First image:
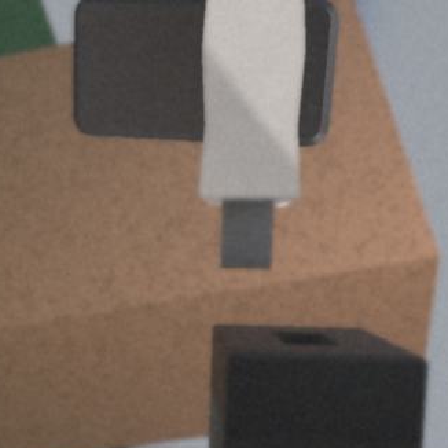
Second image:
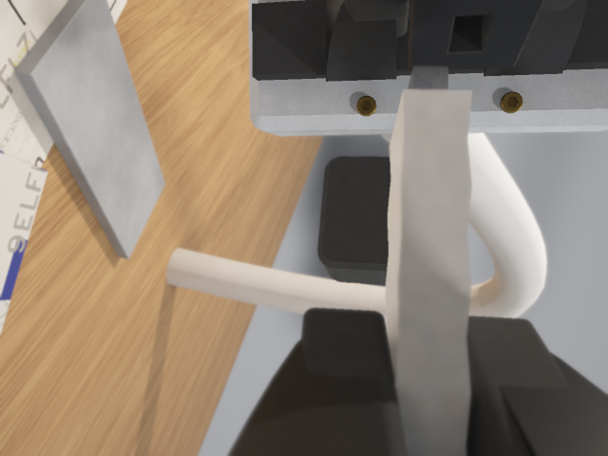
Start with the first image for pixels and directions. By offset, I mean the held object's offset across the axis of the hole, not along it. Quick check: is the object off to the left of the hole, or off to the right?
It's off to the left.
